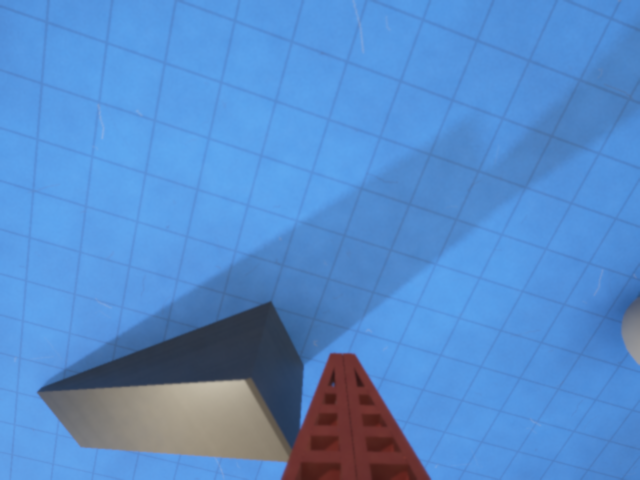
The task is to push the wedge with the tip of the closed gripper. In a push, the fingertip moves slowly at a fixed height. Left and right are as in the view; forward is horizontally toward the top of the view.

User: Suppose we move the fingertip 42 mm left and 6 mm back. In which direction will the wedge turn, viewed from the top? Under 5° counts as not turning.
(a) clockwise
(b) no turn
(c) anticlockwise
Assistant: c

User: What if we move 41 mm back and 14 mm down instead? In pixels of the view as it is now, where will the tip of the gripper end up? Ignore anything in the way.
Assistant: (338, 422)

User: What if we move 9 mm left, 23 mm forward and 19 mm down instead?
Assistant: (314, 273)

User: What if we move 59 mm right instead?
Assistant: (517, 358)
